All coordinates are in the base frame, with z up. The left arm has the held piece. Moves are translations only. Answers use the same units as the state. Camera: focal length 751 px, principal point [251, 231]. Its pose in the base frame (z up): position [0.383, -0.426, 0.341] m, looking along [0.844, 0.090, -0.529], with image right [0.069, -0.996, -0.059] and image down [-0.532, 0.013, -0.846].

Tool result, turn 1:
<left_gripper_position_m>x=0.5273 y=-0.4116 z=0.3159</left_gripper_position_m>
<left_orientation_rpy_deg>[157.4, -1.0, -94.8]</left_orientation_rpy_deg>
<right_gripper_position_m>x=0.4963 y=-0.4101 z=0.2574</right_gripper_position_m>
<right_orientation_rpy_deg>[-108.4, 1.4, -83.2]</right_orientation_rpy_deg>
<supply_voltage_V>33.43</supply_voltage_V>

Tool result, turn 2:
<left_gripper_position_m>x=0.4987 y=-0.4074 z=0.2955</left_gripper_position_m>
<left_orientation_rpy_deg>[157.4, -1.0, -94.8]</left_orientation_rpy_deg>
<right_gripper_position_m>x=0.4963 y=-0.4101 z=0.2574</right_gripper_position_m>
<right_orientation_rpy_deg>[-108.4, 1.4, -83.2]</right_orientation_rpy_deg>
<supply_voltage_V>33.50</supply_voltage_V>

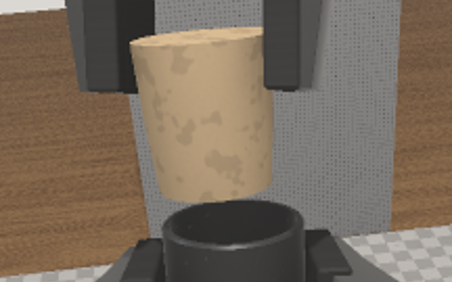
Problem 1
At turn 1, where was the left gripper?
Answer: x=0.5273 y=-0.4116 z=0.3159
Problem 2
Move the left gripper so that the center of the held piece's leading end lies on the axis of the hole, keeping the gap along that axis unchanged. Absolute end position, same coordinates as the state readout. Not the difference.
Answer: x=0.4984 y=-0.4100 z=0.2956
